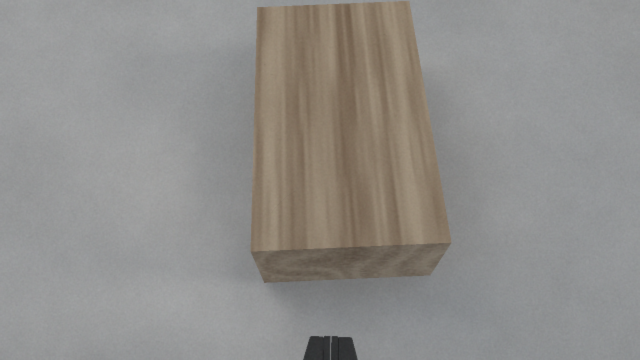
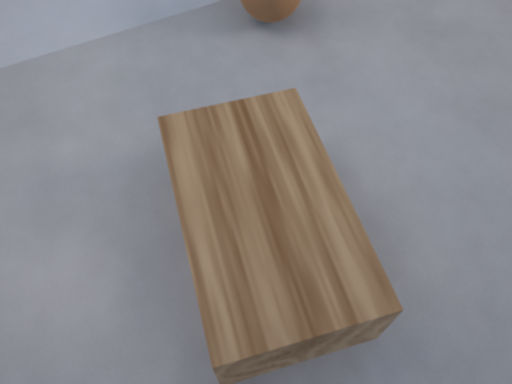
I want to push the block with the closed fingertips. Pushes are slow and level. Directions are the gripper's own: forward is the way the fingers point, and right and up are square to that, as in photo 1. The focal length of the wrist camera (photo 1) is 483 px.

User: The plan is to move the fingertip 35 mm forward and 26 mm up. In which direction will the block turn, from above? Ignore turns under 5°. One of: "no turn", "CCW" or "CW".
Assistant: no turn

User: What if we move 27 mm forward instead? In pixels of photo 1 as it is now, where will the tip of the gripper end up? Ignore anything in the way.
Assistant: (331, 288)
